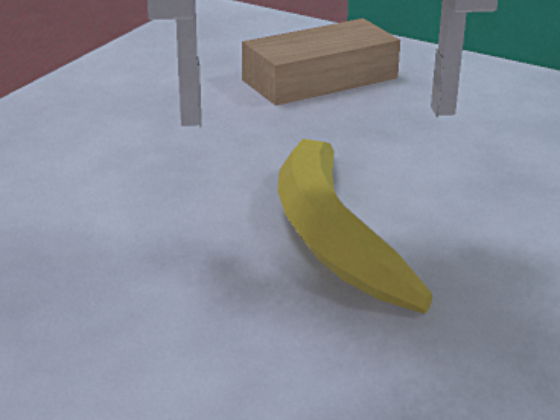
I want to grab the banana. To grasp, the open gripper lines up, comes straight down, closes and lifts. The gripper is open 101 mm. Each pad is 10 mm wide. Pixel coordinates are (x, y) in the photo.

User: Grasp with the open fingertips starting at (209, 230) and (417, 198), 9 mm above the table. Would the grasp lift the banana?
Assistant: Yes.
